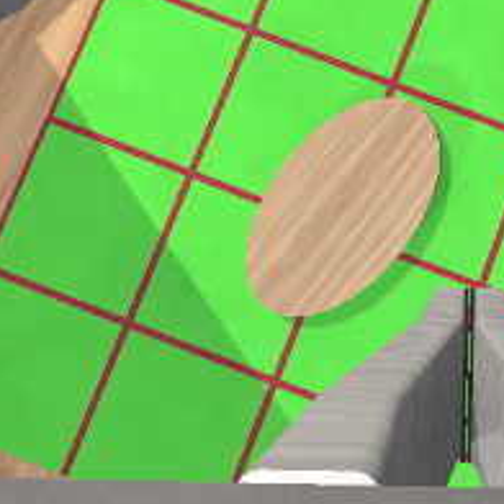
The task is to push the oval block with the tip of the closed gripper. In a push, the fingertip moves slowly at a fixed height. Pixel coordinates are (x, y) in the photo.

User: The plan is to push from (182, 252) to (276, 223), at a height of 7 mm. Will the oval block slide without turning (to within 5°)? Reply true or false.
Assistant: true
